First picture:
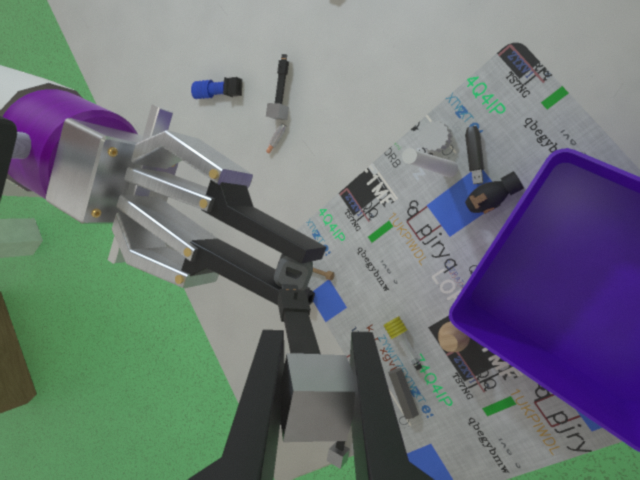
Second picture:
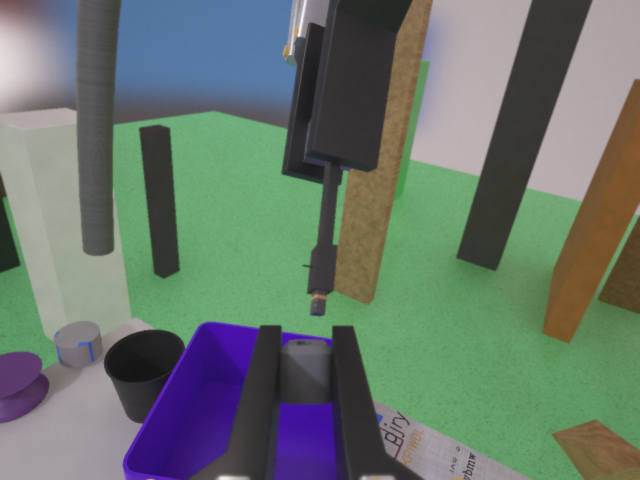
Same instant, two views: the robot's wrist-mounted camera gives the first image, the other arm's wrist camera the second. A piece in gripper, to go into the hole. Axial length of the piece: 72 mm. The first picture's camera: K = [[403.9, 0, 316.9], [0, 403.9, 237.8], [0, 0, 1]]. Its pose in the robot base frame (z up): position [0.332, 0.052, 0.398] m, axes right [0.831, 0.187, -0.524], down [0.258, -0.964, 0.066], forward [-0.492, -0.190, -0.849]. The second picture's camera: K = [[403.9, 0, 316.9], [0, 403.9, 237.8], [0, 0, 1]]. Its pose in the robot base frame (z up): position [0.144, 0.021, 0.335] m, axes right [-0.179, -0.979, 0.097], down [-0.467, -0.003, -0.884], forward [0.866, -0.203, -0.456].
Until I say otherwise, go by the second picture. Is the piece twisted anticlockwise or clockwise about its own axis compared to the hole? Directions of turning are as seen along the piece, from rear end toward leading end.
Anticlockwise
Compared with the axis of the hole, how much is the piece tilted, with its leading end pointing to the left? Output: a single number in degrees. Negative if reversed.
6
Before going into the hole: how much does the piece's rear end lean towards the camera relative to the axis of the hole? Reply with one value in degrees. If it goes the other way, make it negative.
-13
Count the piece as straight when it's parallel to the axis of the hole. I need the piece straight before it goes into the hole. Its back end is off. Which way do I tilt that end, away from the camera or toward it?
Toward the camera.
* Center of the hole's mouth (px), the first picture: (293,273)
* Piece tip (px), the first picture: (289,287)
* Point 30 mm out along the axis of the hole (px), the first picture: (289,297)
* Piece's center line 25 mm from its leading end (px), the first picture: (297,320)
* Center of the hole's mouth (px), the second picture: (303,342)
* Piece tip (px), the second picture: (317,314)
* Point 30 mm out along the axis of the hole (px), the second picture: (304,245)
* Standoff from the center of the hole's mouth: 8.4 mm
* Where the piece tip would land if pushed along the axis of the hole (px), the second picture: (317,342)
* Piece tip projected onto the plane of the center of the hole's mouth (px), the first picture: (289,281)
